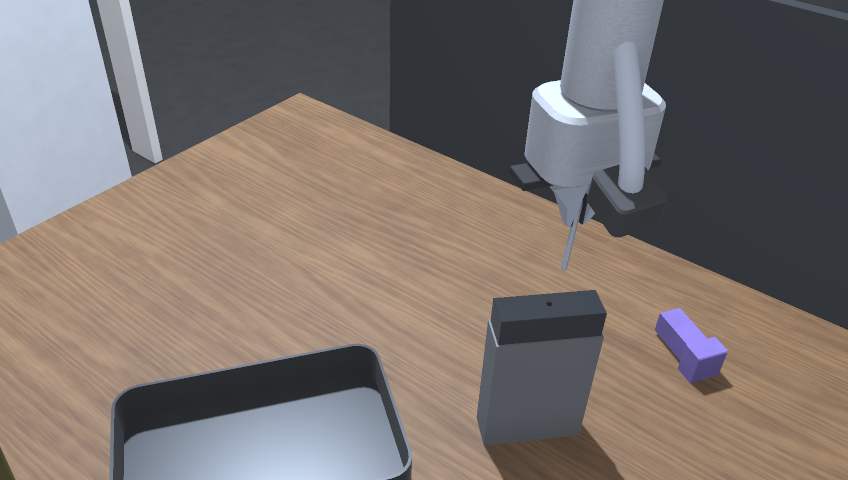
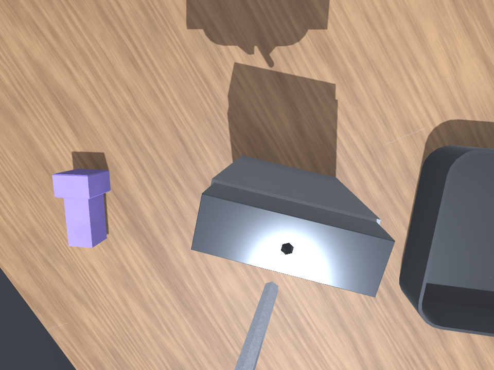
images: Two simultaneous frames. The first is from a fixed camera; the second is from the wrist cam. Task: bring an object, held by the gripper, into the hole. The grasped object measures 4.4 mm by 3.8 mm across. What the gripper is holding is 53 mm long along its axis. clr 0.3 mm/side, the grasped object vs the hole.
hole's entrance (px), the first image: (549, 303)
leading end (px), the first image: (563, 269)
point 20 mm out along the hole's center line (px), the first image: (553, 283)
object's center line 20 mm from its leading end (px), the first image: (569, 244)
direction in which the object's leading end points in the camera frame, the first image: [-0.14, 0.90, 0.42]
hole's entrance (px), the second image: (287, 248)
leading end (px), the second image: (272, 286)
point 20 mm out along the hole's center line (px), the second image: (288, 272)
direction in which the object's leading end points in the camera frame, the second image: [0.29, -0.36, 0.89]
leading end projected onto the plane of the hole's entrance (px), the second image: (274, 244)
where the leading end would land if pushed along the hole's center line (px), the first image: (556, 303)
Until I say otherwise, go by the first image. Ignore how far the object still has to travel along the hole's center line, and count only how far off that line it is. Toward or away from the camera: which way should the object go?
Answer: Toward the camera
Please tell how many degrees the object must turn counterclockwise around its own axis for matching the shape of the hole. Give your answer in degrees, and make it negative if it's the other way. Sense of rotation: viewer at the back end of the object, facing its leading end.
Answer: -11
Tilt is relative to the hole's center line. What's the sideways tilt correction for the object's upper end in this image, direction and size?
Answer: Left, 3°
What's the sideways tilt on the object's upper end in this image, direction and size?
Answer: Right, 3°
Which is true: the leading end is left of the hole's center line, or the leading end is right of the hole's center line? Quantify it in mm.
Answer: 5.1 mm right
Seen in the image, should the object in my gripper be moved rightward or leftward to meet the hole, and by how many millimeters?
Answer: Leftward, 5.1 mm
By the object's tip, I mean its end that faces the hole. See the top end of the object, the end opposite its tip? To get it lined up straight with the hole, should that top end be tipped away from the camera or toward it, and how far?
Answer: Toward the camera, 15 degrees.
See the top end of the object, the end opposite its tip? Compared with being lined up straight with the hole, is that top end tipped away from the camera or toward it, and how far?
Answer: Away from the camera, 15 degrees.
